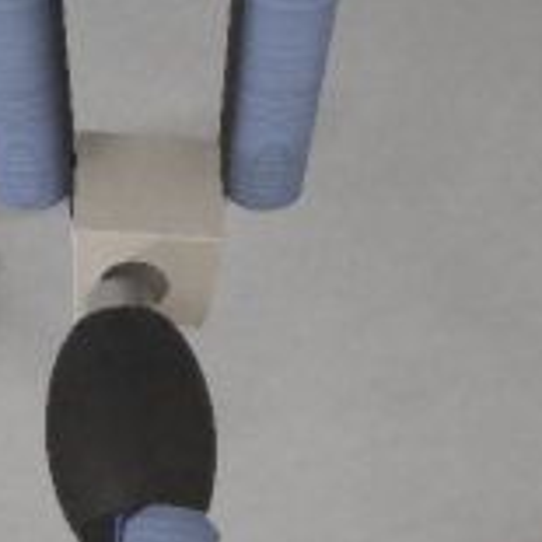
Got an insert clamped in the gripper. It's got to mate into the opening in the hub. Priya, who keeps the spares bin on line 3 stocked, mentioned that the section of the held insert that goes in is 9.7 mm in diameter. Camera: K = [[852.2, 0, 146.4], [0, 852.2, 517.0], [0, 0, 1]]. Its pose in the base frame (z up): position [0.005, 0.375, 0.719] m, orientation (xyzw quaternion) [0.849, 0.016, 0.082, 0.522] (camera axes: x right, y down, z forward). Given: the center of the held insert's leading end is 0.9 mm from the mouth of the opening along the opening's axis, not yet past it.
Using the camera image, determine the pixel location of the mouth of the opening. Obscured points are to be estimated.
[134, 286]

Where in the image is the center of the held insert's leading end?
[118, 299]

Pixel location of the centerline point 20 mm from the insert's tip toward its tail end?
[129, 418]

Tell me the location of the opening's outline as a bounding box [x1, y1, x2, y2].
[99, 261, 169, 309]

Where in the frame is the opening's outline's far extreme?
[133, 309]

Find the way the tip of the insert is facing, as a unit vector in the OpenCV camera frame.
[-0.08, -0.90, 0.43]

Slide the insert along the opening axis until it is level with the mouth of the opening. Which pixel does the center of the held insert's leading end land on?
[118, 294]

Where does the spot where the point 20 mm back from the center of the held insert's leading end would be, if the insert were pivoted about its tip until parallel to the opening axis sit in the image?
[116, 417]

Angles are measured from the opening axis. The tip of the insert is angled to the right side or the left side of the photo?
It is angled to the left side.

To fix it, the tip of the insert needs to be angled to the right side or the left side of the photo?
It needs to be angled to the right side.

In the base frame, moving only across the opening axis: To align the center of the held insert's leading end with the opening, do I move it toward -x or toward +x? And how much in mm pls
+x, 2 mm

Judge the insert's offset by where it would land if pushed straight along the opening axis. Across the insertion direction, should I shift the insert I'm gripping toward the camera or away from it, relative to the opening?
I should shift it toward the camera.

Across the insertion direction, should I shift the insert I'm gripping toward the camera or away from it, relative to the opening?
I should shift it toward the camera.

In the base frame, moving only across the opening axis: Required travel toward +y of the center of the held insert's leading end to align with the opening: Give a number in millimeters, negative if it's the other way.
2

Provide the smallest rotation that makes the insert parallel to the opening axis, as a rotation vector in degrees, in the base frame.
[0, -5, 0]

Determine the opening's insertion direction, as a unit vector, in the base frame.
[0.13, 0.01, -0.99]

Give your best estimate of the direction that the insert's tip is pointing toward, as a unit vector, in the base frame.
[0.04, 0.01, -1.00]

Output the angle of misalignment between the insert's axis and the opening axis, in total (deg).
5°
